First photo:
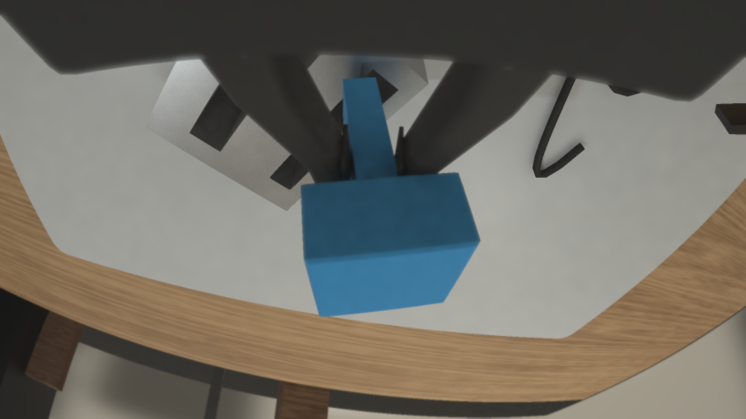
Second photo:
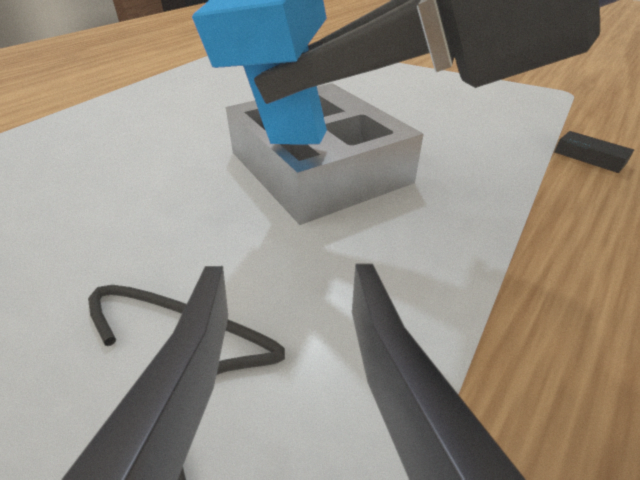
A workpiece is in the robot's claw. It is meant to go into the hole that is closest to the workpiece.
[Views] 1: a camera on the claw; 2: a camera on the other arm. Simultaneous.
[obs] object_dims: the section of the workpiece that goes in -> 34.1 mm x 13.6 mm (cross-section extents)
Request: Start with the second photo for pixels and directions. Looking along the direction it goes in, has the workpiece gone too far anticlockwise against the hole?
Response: Yes

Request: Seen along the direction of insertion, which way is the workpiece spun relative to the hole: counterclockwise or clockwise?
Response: It's spun counterclockwise.

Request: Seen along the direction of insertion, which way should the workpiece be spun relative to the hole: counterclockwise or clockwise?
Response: It should be spun clockwise.

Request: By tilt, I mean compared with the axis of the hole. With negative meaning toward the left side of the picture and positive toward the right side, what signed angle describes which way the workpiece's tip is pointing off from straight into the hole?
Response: +12°

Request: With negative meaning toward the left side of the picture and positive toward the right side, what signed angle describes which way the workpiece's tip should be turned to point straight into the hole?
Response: -12°

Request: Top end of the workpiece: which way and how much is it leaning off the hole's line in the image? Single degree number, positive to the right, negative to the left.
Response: -12°

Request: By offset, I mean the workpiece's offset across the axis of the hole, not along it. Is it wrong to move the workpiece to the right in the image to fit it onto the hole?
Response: Yes

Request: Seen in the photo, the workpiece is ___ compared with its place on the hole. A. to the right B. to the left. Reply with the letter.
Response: A

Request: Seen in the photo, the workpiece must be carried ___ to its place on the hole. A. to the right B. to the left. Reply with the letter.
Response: B

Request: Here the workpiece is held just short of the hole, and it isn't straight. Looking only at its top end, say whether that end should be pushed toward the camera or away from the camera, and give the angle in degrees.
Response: Away from the camera, 5°
